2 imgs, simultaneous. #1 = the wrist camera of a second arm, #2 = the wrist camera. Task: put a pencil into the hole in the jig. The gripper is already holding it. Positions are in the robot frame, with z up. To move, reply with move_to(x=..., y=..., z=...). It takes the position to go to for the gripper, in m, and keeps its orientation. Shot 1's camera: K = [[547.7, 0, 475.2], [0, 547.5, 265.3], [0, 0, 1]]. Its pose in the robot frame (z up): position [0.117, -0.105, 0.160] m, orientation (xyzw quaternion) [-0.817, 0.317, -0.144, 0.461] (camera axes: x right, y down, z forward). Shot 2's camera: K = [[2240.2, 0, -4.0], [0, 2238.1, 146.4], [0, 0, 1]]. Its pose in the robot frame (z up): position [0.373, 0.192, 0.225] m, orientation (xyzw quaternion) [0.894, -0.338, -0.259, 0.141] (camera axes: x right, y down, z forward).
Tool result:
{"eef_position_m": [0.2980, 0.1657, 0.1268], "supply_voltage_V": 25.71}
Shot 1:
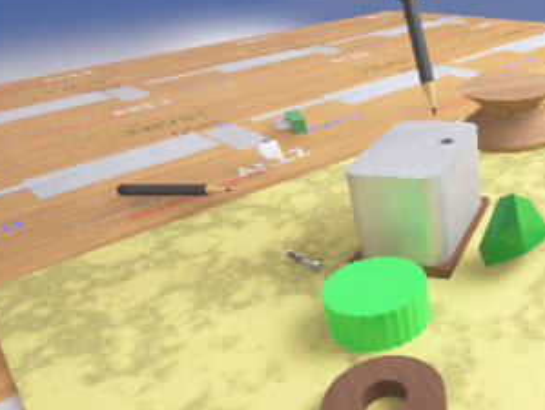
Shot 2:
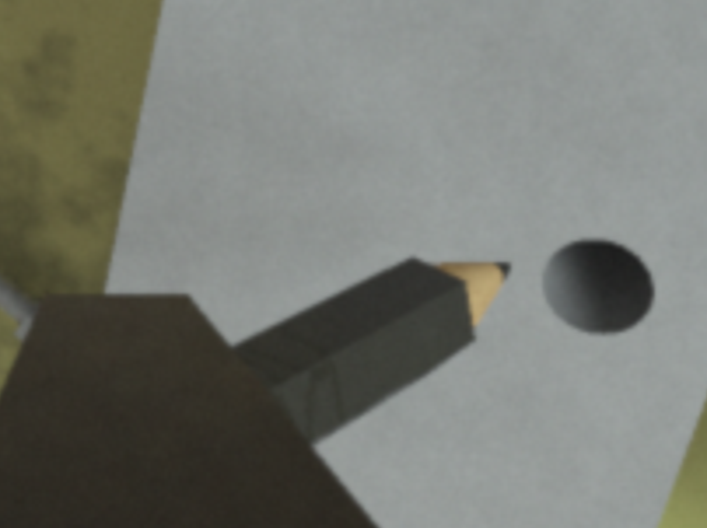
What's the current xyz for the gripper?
[0.2980, 0.1657, 0.1268]
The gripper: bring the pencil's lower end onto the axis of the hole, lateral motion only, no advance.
move_to(x=0.2969, y=0.1562, z=0.1268)
